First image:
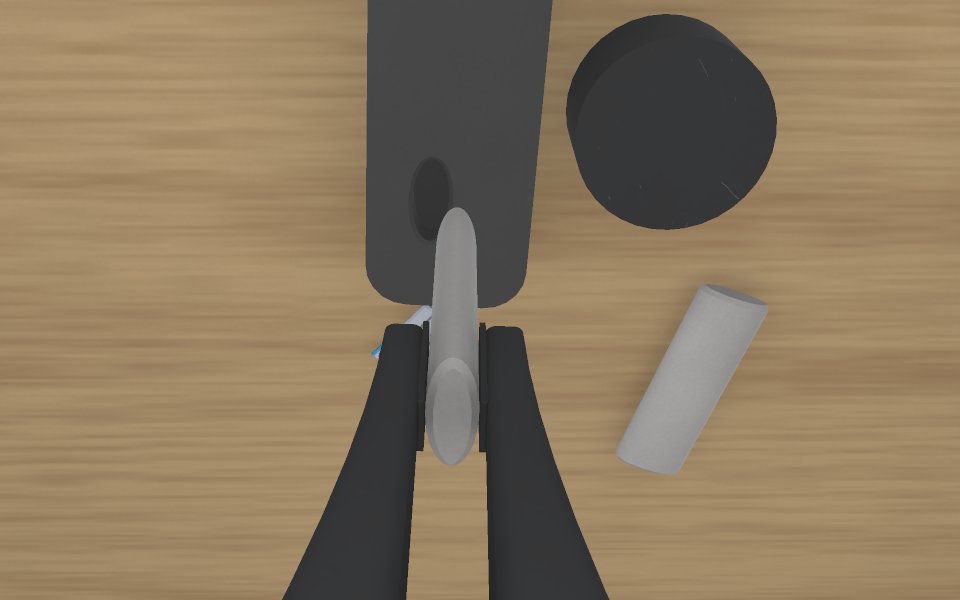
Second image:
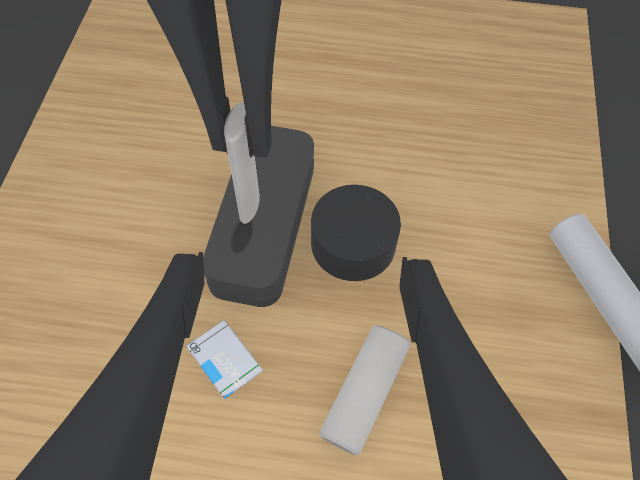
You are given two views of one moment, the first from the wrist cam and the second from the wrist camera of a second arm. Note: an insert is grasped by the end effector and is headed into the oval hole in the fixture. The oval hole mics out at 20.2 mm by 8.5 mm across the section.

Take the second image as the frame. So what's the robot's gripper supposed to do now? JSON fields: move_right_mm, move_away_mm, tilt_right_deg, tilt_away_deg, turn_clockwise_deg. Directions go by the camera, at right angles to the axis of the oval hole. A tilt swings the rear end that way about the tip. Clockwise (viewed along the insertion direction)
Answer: {"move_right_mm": -5.7, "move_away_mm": 1.9, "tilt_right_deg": 0, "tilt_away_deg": 0, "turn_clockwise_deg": 2}
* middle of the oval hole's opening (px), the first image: [430, 202]
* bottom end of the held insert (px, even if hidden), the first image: [456, 250]
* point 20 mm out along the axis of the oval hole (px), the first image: [427, 239]
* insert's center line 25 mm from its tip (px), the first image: [454, 309]
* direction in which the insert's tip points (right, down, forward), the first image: [-0.01, -0.48, 0.88]
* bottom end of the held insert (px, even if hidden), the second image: [249, 206]
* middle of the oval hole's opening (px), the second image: [241, 233]
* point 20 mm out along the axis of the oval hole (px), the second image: [237, 211]
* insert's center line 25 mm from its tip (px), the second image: [244, 173]
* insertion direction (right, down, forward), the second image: [-0.01, 0.50, 0.86]
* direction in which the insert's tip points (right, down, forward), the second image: [-0.01, 0.50, 0.86]
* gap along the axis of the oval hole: 25.6 mm
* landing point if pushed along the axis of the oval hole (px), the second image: [254, 235]
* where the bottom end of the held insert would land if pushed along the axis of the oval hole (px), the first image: [457, 201]
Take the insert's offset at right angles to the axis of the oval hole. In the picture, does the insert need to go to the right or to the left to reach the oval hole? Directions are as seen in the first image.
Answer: It needs to go to the left.
